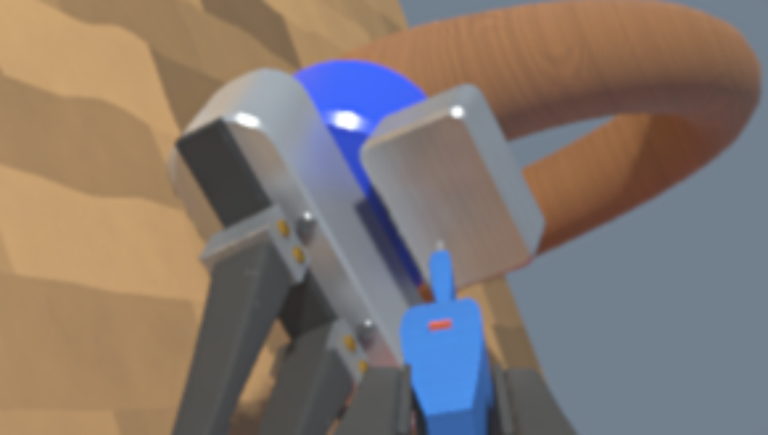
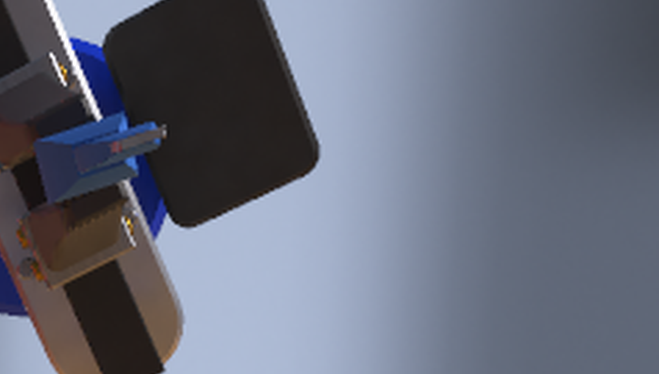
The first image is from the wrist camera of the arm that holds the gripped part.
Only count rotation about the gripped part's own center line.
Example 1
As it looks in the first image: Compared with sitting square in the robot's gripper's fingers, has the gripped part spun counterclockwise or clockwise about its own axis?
Counterclockwise
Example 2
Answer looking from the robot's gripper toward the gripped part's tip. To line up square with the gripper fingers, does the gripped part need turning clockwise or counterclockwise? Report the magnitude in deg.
10° clockwise
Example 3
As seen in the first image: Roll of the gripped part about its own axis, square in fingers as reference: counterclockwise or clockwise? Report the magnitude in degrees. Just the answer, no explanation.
10° counterclockwise
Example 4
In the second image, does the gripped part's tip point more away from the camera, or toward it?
Toward
